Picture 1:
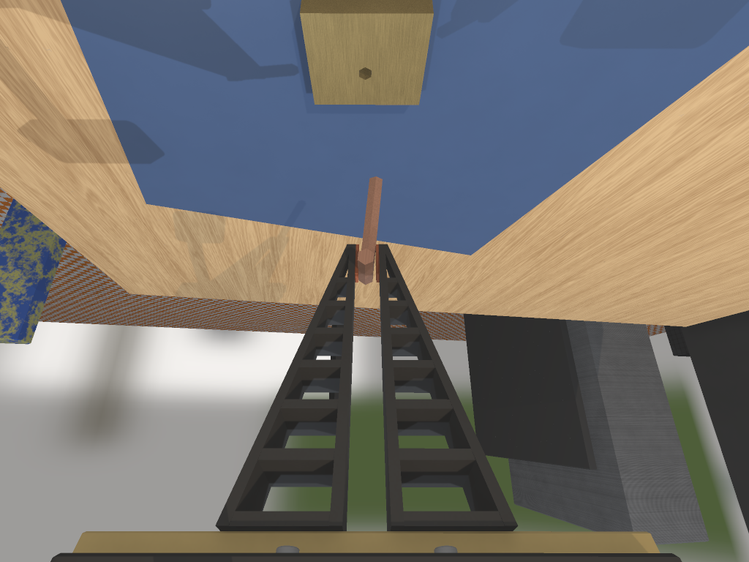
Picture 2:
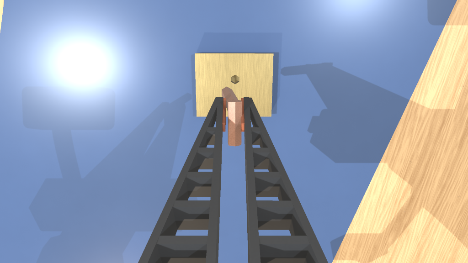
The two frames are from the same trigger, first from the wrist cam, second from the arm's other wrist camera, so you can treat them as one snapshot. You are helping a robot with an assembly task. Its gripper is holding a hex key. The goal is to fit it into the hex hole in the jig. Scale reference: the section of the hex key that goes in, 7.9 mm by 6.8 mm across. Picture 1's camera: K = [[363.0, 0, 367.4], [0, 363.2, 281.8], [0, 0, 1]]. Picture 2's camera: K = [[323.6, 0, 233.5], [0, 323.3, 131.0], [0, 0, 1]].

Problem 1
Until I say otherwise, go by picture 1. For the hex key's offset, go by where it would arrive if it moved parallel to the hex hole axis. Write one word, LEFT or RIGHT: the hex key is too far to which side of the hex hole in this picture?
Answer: RIGHT

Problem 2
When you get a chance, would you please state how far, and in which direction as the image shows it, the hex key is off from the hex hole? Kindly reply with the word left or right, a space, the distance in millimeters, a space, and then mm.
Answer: right 6.0 mm

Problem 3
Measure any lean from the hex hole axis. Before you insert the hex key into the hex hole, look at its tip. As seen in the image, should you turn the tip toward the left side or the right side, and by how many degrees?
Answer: The left side, 5 degrees
